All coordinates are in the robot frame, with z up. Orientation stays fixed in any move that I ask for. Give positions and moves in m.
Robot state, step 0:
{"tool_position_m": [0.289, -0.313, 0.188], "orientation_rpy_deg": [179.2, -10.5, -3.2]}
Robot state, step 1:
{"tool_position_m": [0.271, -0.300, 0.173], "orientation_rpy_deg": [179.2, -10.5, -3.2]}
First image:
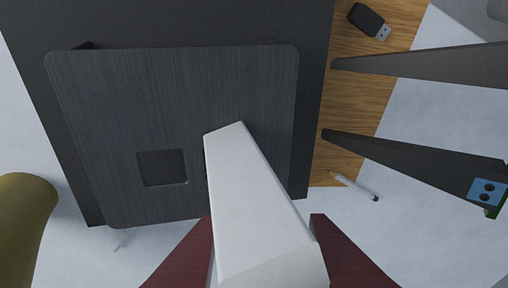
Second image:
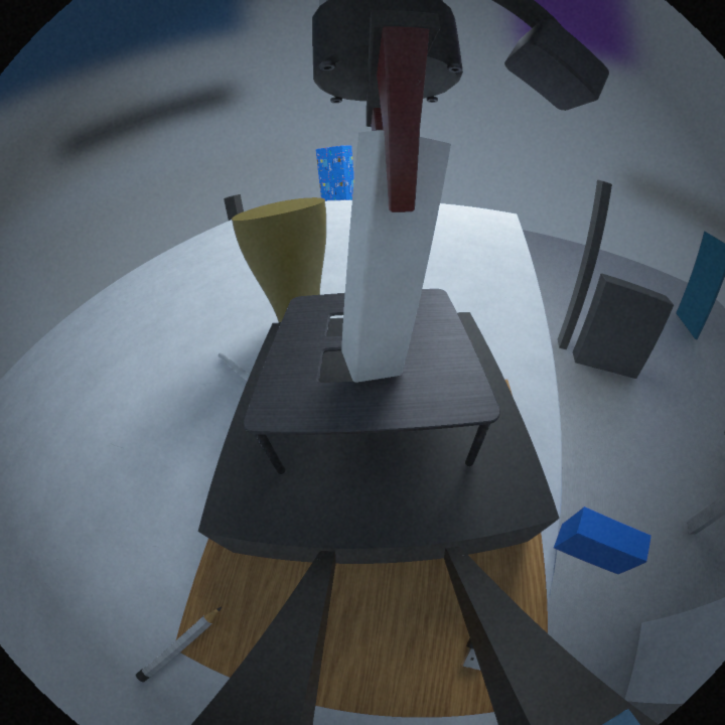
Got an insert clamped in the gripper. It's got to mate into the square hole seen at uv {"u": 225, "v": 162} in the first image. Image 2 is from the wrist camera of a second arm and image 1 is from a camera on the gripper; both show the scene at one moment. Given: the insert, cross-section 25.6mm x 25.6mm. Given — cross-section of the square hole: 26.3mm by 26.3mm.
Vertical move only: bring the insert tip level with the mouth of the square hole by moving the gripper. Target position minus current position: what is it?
[0.000, 0.000, -0.003]

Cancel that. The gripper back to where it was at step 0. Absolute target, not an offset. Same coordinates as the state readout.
[0.289, -0.313, 0.188]
